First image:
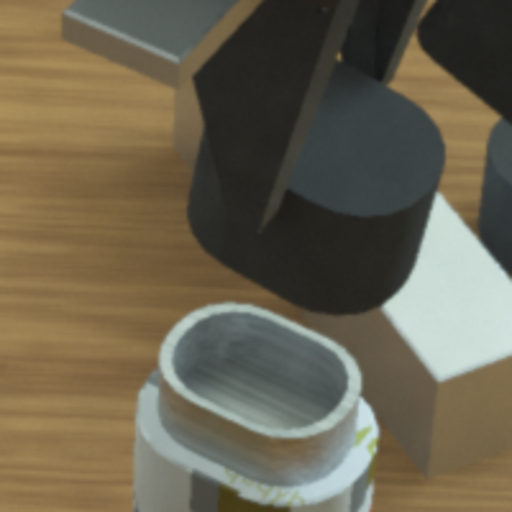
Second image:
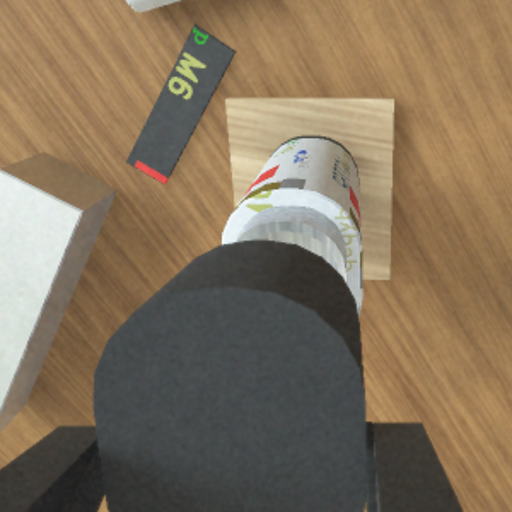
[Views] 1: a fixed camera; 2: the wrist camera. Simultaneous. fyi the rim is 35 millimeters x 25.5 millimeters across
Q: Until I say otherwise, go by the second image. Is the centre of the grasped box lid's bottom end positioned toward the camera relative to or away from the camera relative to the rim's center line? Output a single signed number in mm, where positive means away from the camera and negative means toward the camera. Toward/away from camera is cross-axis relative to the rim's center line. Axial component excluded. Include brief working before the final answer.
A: The second image: leading end at (264, 364), rim at (287, 299)
The first image: leading end at (301, 232), rim at (259, 369)
Let g be the gap along the axis, d the offset away from the second image's camera, and s the offset to the right in the second image
s ≈ -1.1 mm
In the second image it looks 10.4 mm out along the axis: 0.43 g + 0.9 d + 0.01 s = 10.4
In the first image it looks 23.0 mm out along the axis: 0.69 g + 0.5 d - 0.52 s = 23.0
Solving: g = 36.9 mm, d = -6.1 mm
=> -6.1
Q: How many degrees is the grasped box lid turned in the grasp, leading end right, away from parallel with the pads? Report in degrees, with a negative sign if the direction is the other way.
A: -1
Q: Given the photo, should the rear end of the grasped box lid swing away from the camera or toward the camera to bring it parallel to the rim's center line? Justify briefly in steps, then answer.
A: If it were straight, the grasped box lid would be seen about 32° from end-on
It's seen about 25° from end-on
Its rear end leans 32 - 25 = 7° toward the camera, so its leading end points away from the camera
=> Away
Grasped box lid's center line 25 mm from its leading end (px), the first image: (326, 130)
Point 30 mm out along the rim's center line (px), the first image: (268, 246)
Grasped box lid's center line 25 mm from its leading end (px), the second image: (233, 455)
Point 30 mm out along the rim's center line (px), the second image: (269, 374)
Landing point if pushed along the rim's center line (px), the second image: (289, 272)
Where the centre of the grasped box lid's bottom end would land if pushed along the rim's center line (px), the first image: (289, 386)
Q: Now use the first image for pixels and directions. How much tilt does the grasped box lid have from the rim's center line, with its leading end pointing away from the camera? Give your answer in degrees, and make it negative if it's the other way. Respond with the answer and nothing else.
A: 4
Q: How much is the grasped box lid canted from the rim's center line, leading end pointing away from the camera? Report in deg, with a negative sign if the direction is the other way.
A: 4
